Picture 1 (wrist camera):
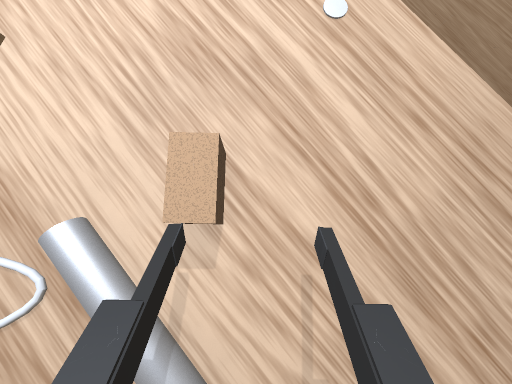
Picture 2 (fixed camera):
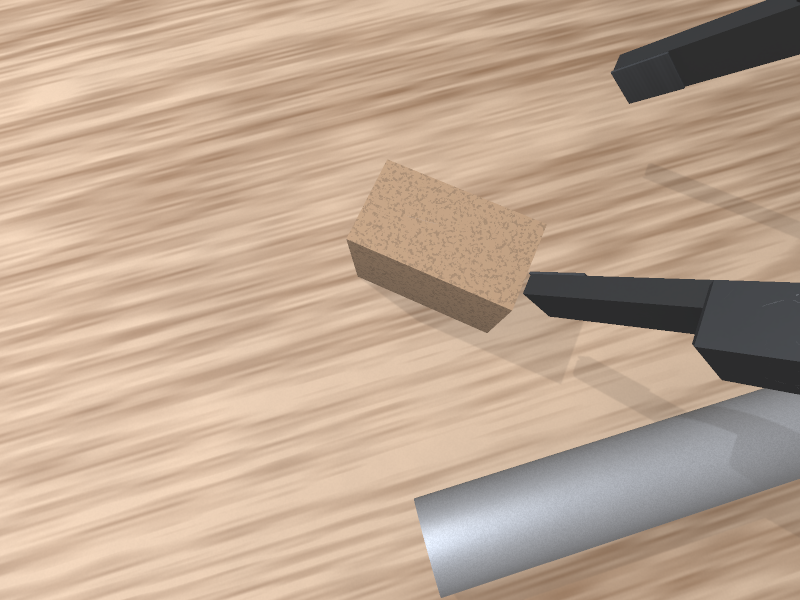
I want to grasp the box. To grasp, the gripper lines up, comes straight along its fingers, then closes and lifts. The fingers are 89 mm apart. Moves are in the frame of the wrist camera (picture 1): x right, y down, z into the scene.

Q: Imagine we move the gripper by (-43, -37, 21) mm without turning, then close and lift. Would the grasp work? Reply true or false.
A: true

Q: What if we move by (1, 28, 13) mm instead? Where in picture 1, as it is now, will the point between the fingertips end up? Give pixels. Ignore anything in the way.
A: (252, 268)

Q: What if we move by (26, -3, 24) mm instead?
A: (284, 224)
